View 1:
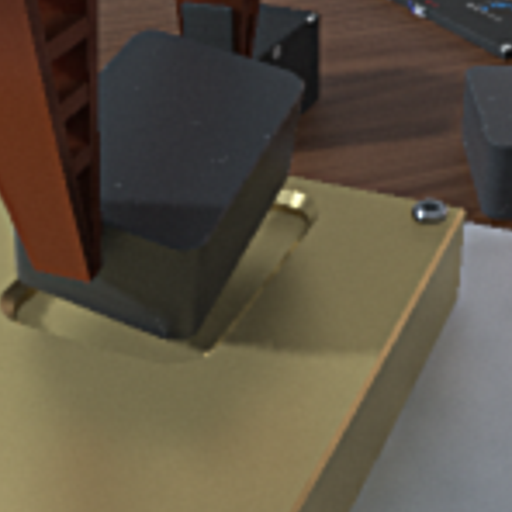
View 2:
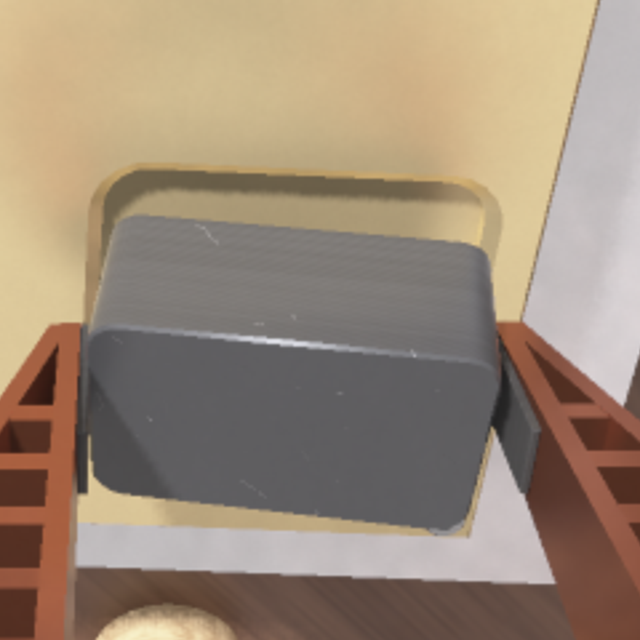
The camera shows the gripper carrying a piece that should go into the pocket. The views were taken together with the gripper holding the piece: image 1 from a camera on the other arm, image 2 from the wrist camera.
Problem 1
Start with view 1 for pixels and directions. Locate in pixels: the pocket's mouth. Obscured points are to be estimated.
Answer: (167, 252)
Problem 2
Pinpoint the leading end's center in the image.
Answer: (159, 219)
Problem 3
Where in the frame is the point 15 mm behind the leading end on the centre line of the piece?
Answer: (163, 153)
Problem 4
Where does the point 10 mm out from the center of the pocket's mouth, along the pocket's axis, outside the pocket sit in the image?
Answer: (163, 203)
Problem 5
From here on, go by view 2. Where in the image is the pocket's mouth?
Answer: (285, 295)
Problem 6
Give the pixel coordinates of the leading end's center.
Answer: (291, 315)
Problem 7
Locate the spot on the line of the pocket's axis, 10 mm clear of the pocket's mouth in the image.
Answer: (294, 335)
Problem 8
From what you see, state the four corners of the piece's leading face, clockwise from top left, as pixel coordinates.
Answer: (114, 212), (492, 244), (454, 410), (119, 376)
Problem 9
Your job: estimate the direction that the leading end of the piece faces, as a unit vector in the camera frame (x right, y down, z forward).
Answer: [0.15, -0.64, 0.75]
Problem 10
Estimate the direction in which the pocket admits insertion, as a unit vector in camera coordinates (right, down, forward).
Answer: [0.00, -0.48, 0.87]
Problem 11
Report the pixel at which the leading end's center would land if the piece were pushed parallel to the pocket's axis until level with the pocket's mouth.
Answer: (285, 289)
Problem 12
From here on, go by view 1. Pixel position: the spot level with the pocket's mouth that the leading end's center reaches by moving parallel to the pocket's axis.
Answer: (161, 252)
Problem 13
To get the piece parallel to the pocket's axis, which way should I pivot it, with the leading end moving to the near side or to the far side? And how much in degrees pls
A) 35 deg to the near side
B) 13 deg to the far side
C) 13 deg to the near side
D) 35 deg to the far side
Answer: C
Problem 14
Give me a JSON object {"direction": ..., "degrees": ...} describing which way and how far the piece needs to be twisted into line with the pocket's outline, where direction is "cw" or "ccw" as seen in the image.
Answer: {"direction": "cw", "degrees": 3}
